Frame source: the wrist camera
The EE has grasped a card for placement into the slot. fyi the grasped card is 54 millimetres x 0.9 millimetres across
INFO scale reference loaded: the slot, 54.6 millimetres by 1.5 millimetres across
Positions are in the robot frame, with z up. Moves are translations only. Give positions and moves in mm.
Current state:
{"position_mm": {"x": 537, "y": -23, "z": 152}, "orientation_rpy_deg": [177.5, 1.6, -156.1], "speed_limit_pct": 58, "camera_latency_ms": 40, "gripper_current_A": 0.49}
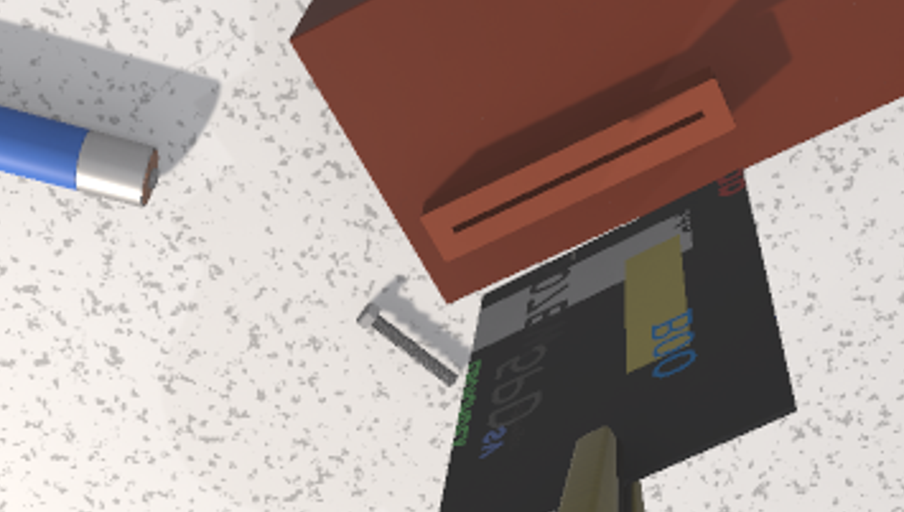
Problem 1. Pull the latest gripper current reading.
0.49 A
